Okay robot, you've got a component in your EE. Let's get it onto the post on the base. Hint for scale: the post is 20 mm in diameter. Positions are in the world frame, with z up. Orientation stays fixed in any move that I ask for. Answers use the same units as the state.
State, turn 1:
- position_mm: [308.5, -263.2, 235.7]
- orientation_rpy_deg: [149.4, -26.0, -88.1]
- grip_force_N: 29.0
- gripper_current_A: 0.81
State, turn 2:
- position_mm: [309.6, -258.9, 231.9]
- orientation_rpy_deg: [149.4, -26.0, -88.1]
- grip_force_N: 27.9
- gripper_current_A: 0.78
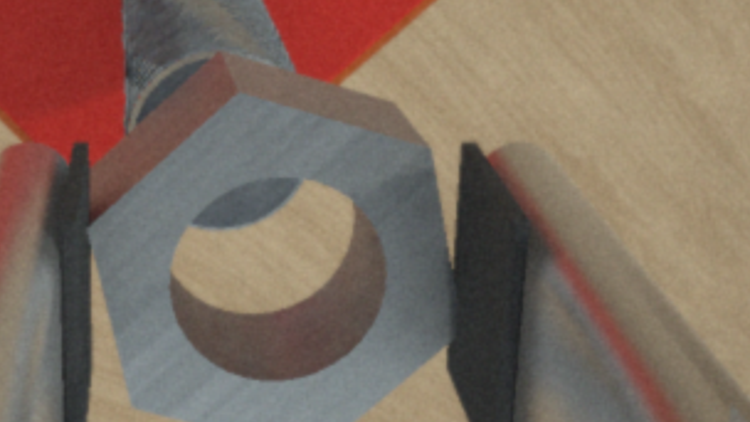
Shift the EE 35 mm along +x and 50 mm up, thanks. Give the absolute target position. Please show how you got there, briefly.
Now at [309.6, -258.9, 231.9]
Move by [35.0, 0.0, 50.0]
x: 309.6 + 35.0 = 344.6
y: -258.9 + 0.0 = -258.9
z: 231.9 + 50.0 = 281.9
Answer: [344.6, -258.9, 281.9]
